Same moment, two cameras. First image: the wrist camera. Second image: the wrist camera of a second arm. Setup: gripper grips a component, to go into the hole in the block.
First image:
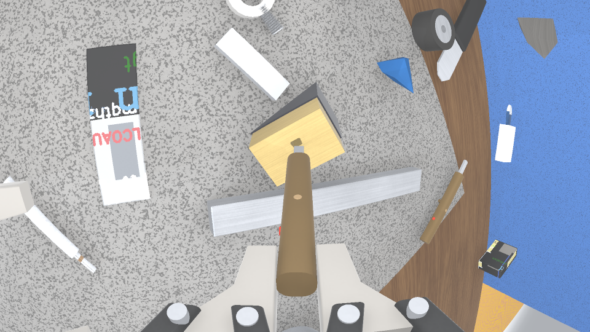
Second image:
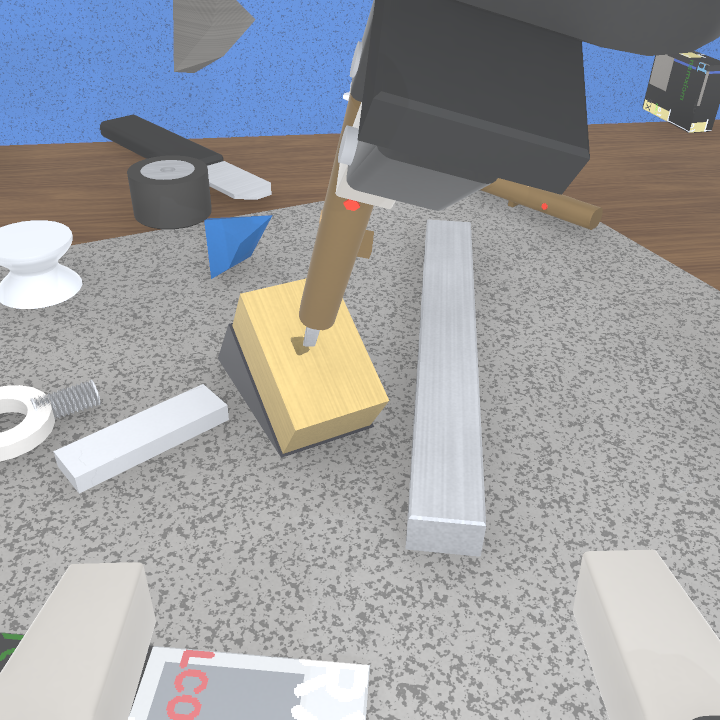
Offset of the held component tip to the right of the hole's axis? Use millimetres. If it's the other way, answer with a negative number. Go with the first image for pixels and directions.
1.0
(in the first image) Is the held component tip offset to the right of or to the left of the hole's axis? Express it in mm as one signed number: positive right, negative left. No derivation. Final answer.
1.0
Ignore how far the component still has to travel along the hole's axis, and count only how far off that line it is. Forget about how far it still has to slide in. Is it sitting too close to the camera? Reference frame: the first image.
No
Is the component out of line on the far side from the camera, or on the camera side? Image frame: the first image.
On the far side from the camera, 2.0 mm.
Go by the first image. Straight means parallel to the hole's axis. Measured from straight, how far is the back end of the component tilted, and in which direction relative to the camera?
4°, toward the camera
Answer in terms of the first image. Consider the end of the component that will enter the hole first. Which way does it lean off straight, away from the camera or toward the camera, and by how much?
Away from the camera, 4°
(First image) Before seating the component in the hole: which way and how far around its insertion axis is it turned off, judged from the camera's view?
clockwise 30°
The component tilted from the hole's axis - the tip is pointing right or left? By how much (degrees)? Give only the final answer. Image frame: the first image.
Right, 2°
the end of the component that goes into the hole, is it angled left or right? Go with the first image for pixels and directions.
right
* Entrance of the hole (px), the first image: (296, 143)
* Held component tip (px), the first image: (298, 148)
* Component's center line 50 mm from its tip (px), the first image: (297, 204)
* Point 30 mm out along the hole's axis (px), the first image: (298, 175)
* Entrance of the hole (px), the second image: (300, 344)
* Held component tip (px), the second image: (310, 339)
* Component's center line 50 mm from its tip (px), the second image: (341, 228)
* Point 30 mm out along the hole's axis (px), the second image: (326, 285)
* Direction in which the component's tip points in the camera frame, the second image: [-0.19, 0.42, 0.89]
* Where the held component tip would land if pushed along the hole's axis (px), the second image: (308, 342)
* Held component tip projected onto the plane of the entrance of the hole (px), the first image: (298, 146)
